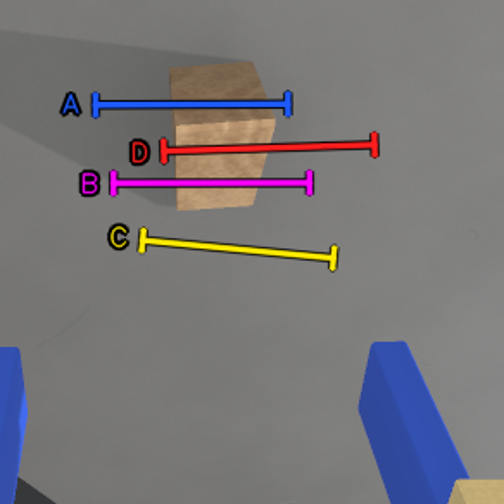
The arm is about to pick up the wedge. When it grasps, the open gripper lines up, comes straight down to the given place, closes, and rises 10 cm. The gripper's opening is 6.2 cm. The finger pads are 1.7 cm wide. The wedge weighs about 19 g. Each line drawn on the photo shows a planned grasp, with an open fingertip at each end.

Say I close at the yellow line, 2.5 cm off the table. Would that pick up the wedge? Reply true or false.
false
